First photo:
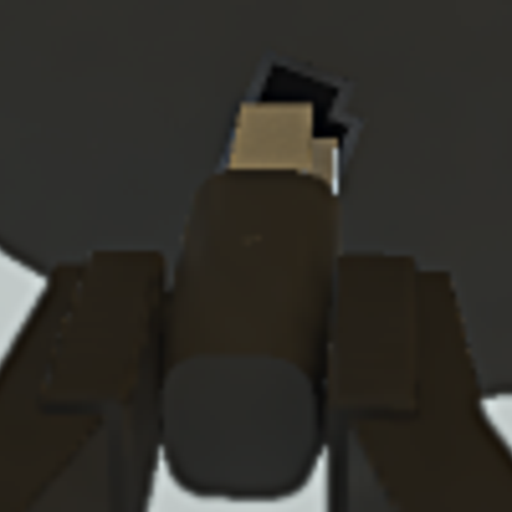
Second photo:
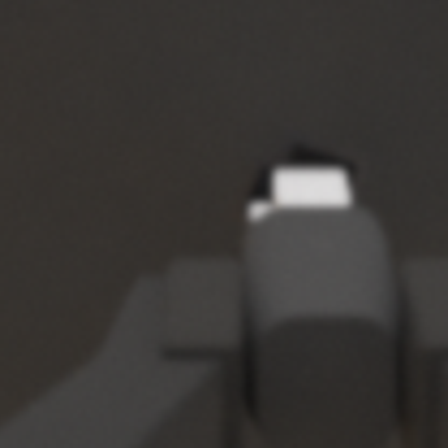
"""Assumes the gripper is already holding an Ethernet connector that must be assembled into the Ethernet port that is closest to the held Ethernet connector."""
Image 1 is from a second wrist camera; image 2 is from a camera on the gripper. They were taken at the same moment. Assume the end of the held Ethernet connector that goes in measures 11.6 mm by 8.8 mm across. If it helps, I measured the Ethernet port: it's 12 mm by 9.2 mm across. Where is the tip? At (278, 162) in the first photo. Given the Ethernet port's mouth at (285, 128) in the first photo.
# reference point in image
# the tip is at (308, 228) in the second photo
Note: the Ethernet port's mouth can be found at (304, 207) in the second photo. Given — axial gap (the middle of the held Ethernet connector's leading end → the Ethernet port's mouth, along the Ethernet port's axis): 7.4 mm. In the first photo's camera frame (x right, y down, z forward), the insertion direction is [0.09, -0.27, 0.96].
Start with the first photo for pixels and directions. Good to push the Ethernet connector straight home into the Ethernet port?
No. Tilt the Ethernet connector's rear end 2 deg left, pivoting on its tip. Twist it 21 deg clockwise, as seen from its rear end. Then push it straight in.
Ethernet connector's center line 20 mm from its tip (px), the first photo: (262, 269)
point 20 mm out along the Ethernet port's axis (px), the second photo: (319, 270)
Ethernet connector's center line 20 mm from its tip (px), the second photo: (315, 294)
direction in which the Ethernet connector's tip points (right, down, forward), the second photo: [0.00, -0.25, 0.97]
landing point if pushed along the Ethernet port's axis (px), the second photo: (303, 206)
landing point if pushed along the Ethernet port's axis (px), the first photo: (286, 129)
